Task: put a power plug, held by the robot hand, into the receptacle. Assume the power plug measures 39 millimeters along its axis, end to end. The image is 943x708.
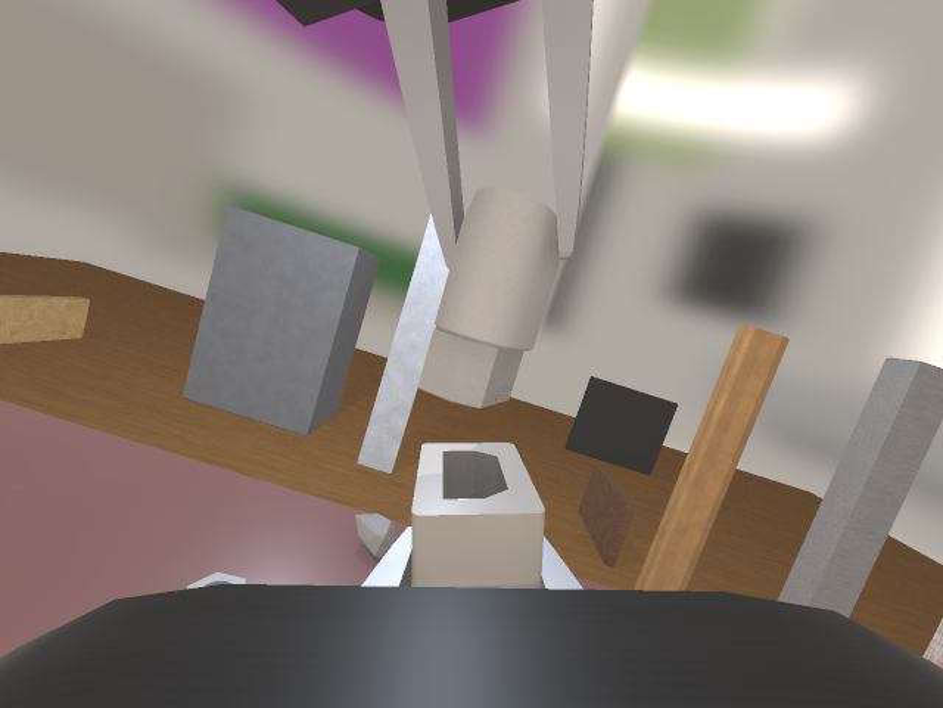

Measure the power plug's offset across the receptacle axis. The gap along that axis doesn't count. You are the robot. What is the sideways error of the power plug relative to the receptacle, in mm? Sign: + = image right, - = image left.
-0.9 mm

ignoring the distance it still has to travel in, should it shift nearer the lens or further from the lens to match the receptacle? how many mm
nearer the lens, 2.8 mm

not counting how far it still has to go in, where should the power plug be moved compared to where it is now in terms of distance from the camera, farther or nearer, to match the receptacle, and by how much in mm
nearer, 2.8 mm

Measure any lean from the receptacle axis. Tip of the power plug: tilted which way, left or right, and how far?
15° to the left

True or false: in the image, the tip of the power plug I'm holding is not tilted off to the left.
False

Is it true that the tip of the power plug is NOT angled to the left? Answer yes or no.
no
